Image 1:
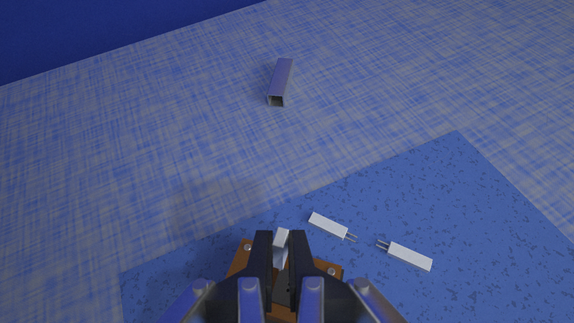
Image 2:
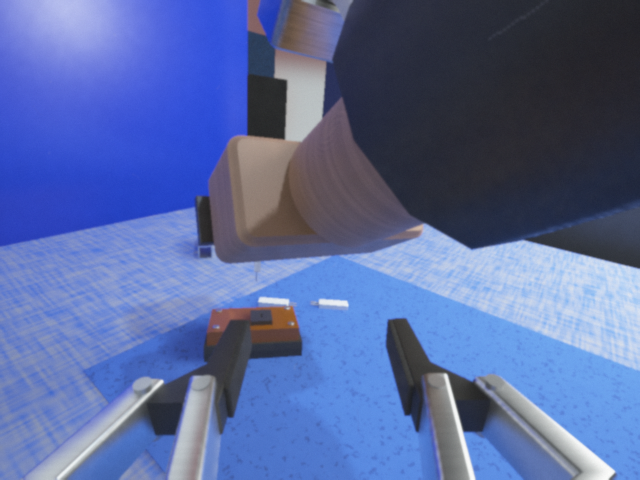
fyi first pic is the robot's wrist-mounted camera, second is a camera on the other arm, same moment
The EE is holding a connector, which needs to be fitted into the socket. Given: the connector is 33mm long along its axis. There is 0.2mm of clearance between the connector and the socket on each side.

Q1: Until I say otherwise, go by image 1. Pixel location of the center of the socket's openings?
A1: (288, 287)

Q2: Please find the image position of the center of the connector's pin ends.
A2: (280, 266)

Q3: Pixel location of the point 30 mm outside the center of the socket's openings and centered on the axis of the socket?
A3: (288, 265)

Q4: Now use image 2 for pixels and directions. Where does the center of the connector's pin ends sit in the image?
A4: (256, 280)

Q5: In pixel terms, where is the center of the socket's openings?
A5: (261, 315)

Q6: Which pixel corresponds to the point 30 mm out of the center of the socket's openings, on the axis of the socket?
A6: (261, 276)

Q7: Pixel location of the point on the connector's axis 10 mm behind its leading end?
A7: (257, 266)

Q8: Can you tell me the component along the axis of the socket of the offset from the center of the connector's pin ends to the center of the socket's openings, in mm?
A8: 27 mm

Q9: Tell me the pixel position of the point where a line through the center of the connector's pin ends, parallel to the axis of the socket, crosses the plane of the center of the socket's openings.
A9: (256, 315)

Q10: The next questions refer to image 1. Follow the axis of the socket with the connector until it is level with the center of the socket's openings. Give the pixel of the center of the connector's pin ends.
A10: (282, 285)

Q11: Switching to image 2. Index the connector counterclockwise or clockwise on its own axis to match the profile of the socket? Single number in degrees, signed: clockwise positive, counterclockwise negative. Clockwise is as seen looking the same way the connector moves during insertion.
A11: 0

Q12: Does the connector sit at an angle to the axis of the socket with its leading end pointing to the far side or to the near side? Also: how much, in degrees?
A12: Far side, 2°

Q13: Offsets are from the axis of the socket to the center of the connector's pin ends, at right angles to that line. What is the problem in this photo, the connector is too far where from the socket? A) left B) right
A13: A

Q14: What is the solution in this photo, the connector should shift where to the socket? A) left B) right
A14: B

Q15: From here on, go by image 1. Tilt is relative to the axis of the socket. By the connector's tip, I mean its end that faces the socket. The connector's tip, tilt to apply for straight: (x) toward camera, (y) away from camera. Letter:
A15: x

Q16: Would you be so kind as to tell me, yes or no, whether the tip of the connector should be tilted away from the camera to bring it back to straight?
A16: No
